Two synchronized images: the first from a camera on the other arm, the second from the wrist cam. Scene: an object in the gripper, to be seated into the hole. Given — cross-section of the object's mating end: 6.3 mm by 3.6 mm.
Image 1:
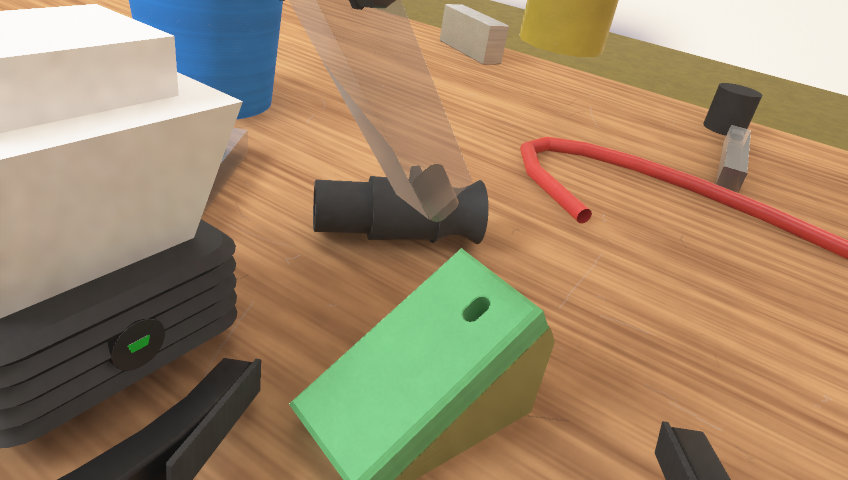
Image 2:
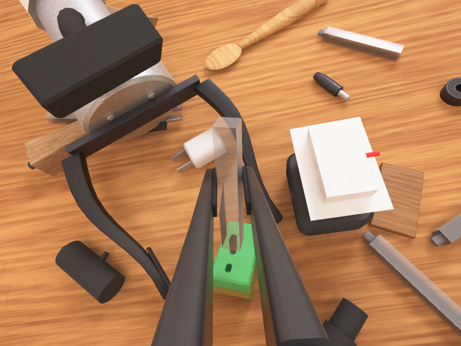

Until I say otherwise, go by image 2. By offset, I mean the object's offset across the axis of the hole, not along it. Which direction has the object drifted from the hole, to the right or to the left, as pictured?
It has drifted to the right.
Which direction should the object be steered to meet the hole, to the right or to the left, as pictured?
It should be steered to the left.
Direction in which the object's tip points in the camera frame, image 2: [0.04, 0.84, 0.55]
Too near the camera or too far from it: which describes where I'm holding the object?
Too near the camera.
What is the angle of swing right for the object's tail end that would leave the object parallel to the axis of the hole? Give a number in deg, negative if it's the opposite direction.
0
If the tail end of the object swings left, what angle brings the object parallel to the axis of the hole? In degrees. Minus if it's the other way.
0
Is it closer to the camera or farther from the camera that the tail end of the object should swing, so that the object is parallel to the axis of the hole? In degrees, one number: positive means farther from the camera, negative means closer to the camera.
-1
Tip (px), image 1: [444, 209]
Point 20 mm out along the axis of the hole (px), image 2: [226, 246]
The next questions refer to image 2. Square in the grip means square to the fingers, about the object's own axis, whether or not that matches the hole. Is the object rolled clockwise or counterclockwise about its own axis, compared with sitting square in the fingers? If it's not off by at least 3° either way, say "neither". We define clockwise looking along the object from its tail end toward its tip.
Clockwise
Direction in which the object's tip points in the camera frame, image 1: [0.32, 0.57, 0.76]
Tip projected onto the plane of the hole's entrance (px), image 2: [235, 275]
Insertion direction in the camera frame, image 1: [0.30, 0.58, 0.76]
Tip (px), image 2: [233, 250]
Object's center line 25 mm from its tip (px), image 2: [231, 217]
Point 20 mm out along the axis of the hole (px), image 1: [450, 253]
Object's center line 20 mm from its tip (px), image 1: [407, 132]
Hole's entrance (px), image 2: [228, 267]
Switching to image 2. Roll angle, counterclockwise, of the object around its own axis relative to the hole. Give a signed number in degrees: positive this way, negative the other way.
0
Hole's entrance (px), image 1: [476, 308]
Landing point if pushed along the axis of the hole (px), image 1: [475, 279]
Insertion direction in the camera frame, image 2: [0.04, 0.82, 0.56]
